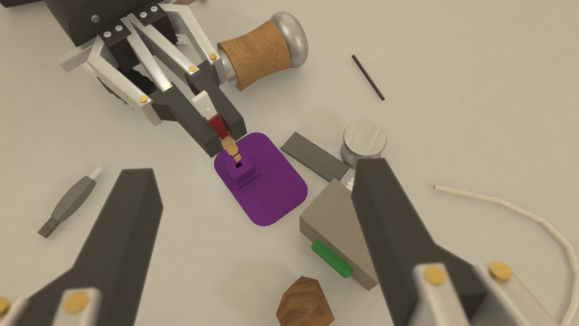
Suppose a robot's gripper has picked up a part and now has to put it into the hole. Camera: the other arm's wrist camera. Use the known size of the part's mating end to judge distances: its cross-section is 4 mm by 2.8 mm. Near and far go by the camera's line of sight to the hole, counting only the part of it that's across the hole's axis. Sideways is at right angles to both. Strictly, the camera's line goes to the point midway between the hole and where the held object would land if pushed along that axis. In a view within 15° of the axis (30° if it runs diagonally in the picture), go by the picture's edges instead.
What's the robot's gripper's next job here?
Tilt the part's top 7° right and 4° towards the camera, pivoting on its tip. Roll it 3° clockwise, as seen from its top. Shift the part 1.0 mm left and 3.5 mm away from the camera. Then slide it straight in.
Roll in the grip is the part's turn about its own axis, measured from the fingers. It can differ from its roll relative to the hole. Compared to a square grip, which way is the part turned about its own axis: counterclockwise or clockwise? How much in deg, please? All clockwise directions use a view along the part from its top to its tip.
Unclear from this view: probably between 22° clockwise and 24° counterclockwise. A closer look or another angle would help.
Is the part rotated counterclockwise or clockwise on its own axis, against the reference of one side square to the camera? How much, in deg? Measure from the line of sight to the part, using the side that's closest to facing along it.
Can't tell exactly from this view: somewhere between 2° clockwise and 44° counterclockwise. I'd look again from closer, or from another side.
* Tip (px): [238, 158]
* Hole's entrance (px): [238, 165]
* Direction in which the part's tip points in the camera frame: [0.17, 0.46, 0.87]
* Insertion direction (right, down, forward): [0.03, 0.44, 0.90]
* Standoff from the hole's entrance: 15.4 mm
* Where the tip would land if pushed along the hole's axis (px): [241, 168]
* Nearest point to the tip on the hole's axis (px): [235, 154]
